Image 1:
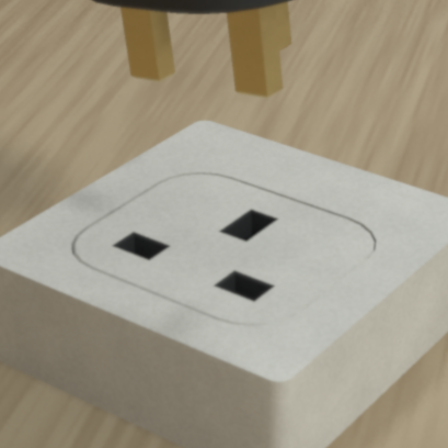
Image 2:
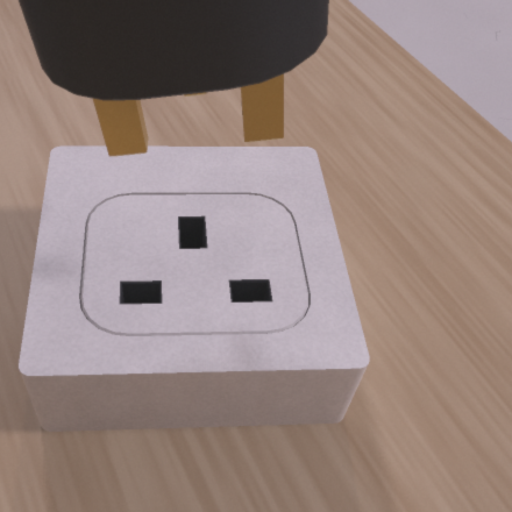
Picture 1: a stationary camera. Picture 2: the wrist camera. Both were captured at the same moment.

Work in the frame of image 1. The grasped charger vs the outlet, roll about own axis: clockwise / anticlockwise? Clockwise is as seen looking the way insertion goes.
clockwise
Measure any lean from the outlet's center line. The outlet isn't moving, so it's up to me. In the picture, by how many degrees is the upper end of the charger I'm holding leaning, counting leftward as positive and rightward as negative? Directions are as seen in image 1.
7°
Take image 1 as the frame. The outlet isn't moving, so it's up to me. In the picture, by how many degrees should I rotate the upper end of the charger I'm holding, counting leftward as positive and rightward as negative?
-7°
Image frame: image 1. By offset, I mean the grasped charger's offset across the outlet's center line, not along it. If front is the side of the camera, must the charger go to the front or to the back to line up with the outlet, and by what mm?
To the front, 4.3 mm.
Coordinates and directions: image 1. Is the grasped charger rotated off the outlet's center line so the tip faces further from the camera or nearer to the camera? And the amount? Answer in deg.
nearer, 6°
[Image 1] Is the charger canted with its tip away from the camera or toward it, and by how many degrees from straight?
Tip toward the camera, 6°
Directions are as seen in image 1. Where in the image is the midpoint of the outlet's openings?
[224, 242]
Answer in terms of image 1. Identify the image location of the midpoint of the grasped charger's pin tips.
[241, 66]
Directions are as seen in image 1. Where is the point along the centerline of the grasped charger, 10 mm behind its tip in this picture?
[234, 5]
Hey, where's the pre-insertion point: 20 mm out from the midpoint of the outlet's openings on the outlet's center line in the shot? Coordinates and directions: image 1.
[224, 138]
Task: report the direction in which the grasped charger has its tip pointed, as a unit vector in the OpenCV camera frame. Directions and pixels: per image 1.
[0.11, 0.86, 0.51]
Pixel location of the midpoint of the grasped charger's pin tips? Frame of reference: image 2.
[195, 108]
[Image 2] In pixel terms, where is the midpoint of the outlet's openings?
[193, 257]
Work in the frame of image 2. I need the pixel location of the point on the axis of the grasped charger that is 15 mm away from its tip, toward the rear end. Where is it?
[183, 19]
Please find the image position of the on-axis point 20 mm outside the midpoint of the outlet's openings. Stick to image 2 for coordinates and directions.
[196, 179]
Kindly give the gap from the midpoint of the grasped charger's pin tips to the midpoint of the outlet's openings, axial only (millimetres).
30.9 mm
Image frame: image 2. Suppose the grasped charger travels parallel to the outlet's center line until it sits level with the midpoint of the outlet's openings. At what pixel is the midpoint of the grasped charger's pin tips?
[191, 240]
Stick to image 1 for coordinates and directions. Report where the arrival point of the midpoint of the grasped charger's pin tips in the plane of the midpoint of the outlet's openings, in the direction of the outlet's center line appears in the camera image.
[239, 230]
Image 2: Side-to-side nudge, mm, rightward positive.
0.6 mm
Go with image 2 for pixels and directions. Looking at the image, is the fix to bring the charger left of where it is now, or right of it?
The fix is to bring it right.
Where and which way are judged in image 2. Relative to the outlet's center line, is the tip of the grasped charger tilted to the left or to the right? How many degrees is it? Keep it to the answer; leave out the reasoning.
right, 9°
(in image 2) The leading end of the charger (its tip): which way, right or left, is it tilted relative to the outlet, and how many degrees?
Right, 9°
